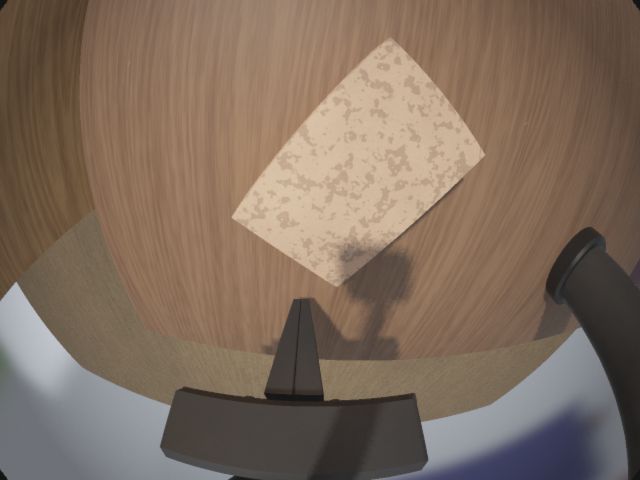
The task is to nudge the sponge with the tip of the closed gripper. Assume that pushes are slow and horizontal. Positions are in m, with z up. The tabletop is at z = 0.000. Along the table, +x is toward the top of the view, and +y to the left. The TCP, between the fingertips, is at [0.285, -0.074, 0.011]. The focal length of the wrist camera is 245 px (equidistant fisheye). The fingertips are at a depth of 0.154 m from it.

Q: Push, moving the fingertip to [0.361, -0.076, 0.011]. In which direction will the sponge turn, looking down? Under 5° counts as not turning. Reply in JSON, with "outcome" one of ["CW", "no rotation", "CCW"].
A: {"outcome": "CW"}

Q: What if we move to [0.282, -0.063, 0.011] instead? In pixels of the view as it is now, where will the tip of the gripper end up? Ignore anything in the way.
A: [285, 304]
